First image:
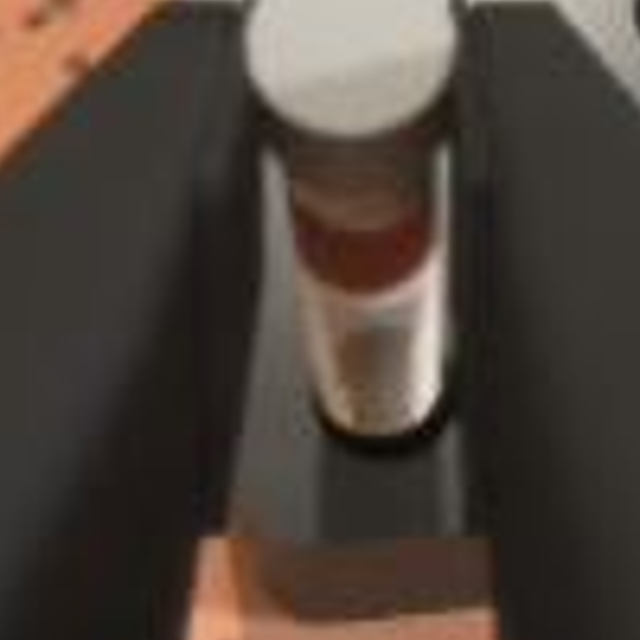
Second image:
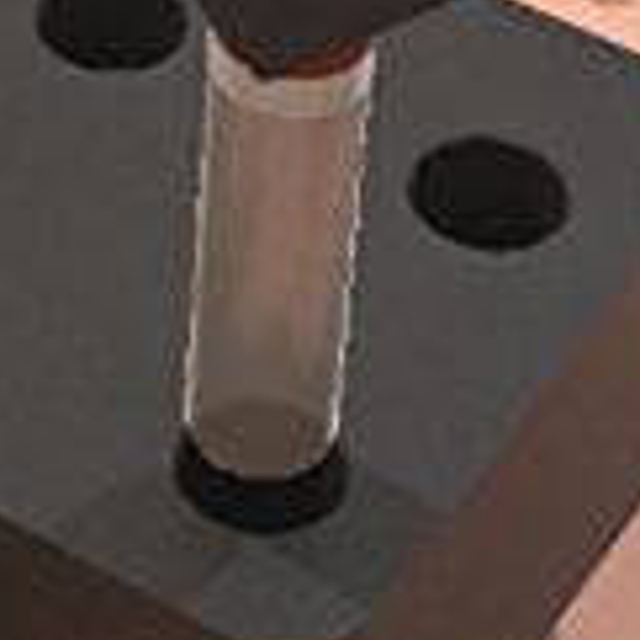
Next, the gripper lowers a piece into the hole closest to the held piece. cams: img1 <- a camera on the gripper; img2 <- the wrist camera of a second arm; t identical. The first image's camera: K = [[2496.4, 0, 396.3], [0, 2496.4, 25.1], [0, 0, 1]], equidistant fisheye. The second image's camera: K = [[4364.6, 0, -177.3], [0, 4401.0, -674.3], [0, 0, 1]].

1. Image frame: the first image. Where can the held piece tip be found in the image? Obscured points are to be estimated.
(378, 380)
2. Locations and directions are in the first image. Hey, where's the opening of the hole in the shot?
(384, 394)
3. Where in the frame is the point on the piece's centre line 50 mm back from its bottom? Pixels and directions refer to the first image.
(353, 88)
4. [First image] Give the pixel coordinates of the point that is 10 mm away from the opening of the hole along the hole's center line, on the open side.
(380, 350)
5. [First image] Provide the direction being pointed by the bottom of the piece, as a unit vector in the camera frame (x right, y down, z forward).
[0.02, 0.44, 0.90]
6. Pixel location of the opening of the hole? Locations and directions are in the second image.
(260, 465)
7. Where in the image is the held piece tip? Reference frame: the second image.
(260, 427)
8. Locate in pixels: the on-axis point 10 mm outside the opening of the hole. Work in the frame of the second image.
(270, 339)
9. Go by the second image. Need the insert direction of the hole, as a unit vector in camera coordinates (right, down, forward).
[0.00, 0.85, 0.53]
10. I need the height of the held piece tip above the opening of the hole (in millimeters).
3.4 mm
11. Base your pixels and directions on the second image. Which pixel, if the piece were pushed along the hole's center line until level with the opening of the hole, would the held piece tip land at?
(256, 468)
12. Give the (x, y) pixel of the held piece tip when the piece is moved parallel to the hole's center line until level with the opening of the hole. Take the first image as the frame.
(379, 395)
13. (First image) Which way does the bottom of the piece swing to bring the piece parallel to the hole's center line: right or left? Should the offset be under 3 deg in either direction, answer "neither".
neither
